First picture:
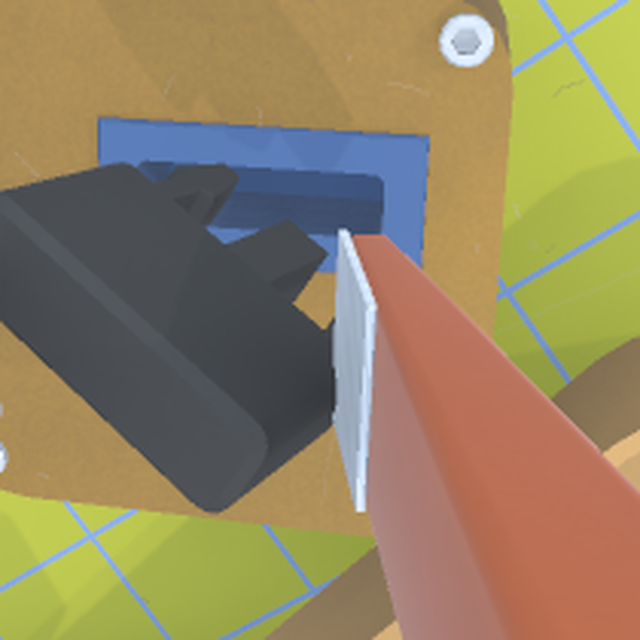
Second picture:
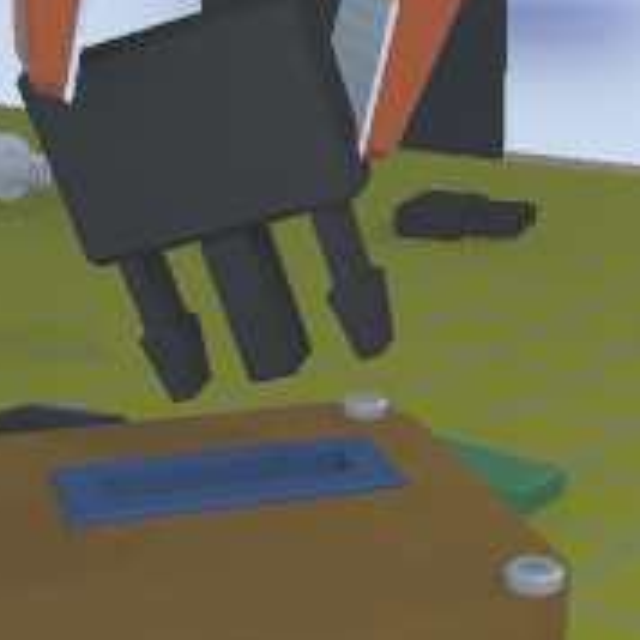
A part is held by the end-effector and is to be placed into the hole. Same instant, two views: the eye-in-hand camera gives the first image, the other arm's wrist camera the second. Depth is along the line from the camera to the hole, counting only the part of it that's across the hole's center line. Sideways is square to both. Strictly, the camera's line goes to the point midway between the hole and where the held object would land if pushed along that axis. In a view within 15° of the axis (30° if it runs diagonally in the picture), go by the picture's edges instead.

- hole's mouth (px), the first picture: (257, 199)
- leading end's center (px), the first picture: (294, 259)
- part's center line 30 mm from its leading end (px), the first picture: (151, 325)
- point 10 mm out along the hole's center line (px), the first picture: (242, 222)
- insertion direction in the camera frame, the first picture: [0.20, -0.27, 0.94]
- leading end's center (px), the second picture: (283, 369)
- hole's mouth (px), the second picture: (227, 472)
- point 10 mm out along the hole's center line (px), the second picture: (224, 391)
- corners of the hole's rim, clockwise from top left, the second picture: (95, 476), (340, 448), (358, 469), (104, 499)
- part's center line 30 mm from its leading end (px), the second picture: (190, 112)
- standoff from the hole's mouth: 12.9 mm
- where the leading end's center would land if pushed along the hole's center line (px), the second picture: (286, 475)
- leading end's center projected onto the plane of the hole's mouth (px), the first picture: (309, 226)

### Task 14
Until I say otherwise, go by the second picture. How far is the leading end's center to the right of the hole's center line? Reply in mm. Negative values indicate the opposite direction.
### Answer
+6.8

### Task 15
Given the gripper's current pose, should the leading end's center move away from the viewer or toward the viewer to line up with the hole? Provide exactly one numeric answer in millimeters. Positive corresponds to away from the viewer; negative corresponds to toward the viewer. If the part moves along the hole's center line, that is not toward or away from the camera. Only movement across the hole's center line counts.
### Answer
+1.4

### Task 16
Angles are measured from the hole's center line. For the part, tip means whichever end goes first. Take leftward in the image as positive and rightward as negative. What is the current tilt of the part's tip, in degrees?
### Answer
-17.4°

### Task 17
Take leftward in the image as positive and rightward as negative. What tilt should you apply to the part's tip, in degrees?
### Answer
17.4°

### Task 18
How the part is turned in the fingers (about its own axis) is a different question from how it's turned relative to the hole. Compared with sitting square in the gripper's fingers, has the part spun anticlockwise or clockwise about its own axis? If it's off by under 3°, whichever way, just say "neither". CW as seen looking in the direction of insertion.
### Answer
clockwise

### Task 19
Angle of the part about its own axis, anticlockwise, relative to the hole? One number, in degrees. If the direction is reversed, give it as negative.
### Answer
-31.5
